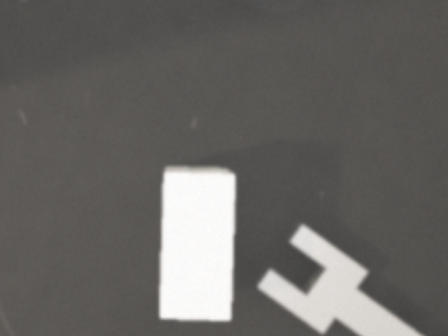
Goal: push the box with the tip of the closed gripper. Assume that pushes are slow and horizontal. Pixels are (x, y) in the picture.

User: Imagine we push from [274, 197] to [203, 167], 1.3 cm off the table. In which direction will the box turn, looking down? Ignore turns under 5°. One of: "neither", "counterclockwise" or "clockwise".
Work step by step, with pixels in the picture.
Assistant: In the picture, it goes mostly left.
The center of mass is at [195, 237].
The push's line passes above the center of mass.
Pushing left, above the center of mass, turns it counterclockwise.
Answer: counterclockwise
